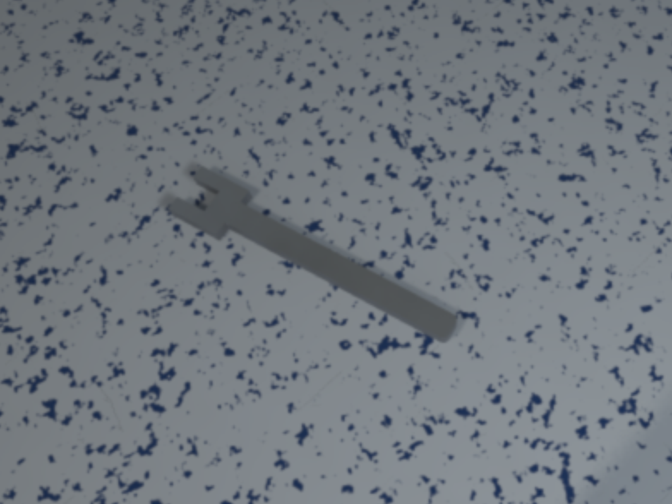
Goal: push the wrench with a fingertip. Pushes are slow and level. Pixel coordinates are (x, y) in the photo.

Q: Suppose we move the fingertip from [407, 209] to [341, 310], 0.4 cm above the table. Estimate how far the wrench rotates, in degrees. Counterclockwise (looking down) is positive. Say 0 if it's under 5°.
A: -23
